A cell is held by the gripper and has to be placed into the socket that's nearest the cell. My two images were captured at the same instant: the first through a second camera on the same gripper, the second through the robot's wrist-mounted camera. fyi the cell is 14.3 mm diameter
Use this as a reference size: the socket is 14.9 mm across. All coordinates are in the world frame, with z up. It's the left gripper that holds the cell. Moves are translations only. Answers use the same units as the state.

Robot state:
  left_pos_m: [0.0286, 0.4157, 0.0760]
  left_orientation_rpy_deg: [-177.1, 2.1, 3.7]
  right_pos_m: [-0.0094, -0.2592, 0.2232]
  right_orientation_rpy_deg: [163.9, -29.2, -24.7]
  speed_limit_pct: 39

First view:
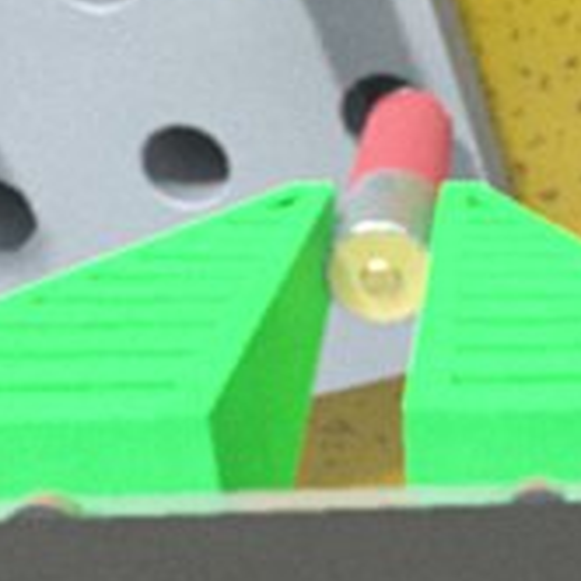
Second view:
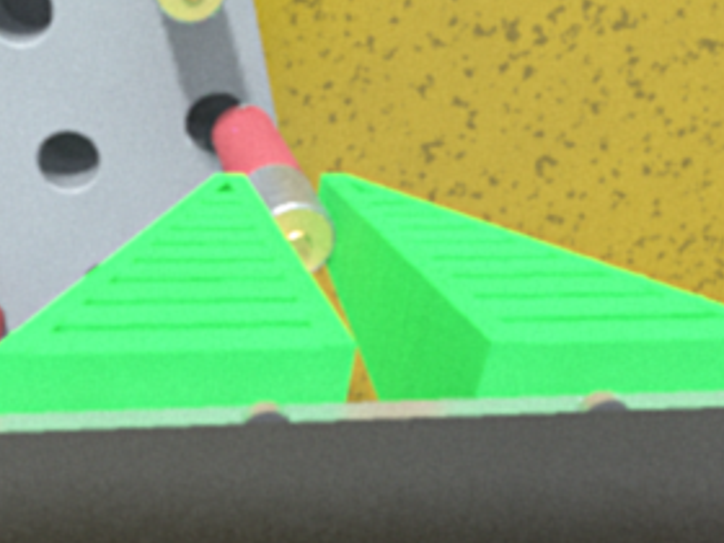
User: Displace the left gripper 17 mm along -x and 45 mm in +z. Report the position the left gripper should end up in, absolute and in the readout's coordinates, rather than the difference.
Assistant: [0.0116, 0.4157, 0.1210]
